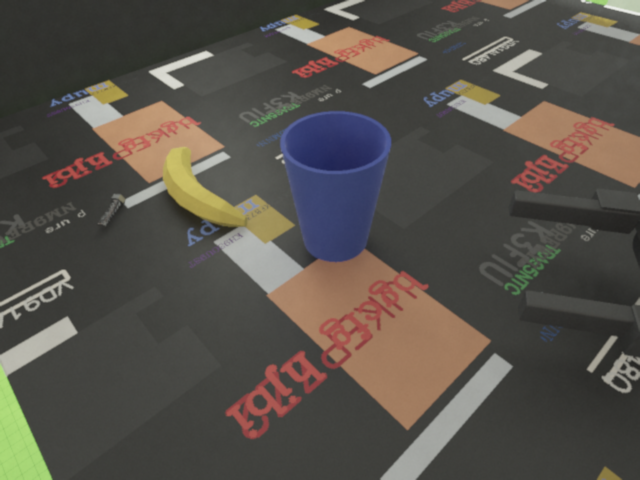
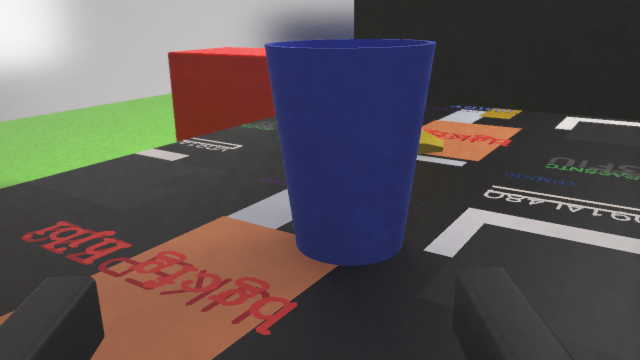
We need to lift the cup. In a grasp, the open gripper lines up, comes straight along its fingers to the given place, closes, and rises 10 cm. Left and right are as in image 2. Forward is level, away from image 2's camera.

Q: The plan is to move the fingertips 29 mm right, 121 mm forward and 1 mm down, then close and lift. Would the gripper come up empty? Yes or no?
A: Yes

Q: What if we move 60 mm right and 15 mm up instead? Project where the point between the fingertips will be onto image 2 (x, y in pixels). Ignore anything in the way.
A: (501, 250)

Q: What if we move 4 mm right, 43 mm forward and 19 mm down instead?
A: (299, 287)

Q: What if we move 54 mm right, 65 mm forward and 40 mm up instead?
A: (433, 113)

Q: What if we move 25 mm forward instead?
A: (284, 262)
